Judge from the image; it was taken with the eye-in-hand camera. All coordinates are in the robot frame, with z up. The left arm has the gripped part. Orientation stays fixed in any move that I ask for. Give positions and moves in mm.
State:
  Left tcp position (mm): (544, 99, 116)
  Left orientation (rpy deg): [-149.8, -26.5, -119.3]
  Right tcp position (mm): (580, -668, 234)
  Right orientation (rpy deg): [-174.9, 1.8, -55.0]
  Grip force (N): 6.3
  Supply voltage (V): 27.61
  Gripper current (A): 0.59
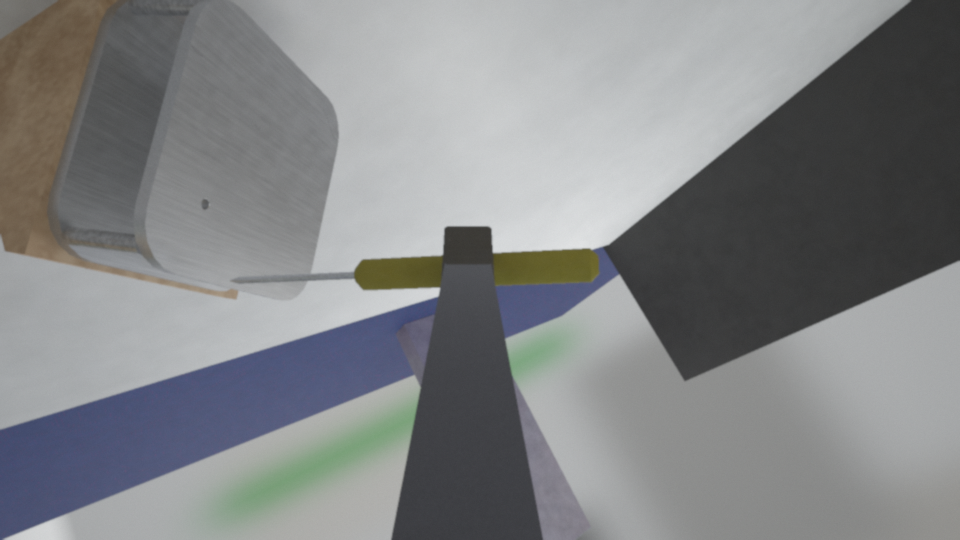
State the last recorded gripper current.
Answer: 0.59 A

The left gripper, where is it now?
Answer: (544, 99, 116)
